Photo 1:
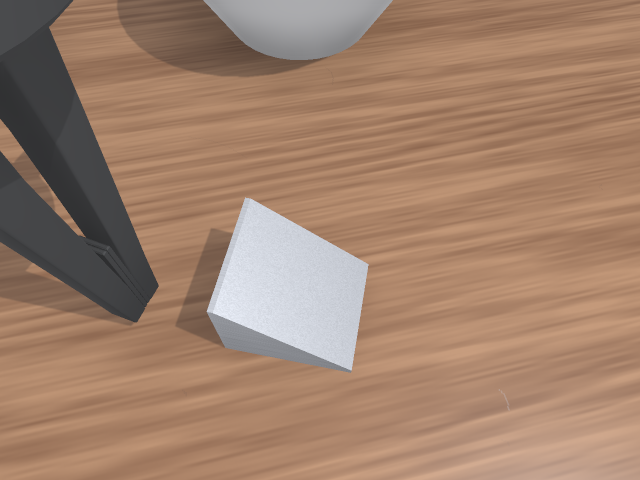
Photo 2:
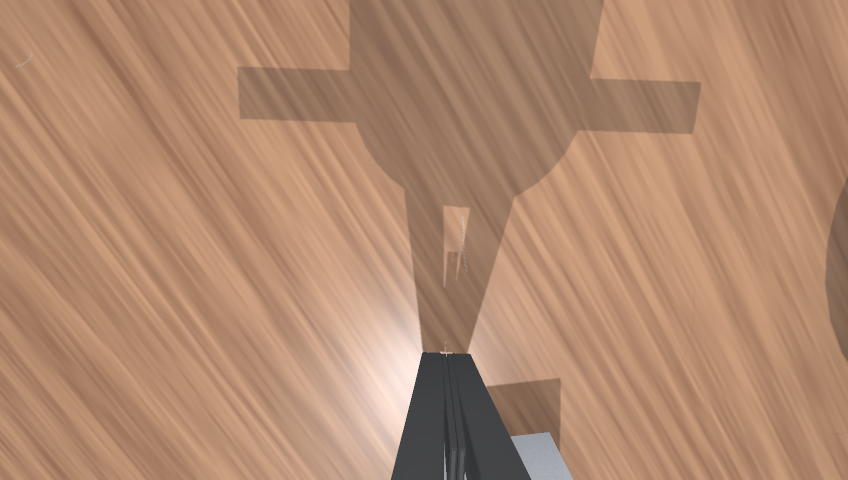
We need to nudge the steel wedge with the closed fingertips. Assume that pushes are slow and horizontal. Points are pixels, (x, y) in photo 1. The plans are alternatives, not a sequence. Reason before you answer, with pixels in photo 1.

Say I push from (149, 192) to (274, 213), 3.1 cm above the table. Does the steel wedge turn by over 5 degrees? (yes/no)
Center of mass: (281, 289)
Looking along the push, its line passes 2.1 cm left of the center of mass.
Pushing on the left turns it clockwise.
Answer: yes

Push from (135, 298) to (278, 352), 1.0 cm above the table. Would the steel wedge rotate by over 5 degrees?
Center of mass: (281, 289)
Looking along the push, its line passes 2.2 cm right of the center of mass.
Pushing on the right turns it counterclockwise.
Answer: Yes.

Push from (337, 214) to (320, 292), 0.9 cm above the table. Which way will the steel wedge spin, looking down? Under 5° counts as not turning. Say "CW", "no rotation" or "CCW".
Center of mass: (281, 289)
Looking along the push, its line passes 1.5 cm left of the center of mass.
Pushing on the left turns it clockwise.
Answer: CW

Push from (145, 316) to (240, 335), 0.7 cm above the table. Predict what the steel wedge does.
Center of mass: (281, 289)
Looking along the push, its line passes 1.9 cm right of the center of mass.
Pushing on the right turns it counterclockwise.
Answer: It slides, and turns counterclockwise by about 15° (seen from above).
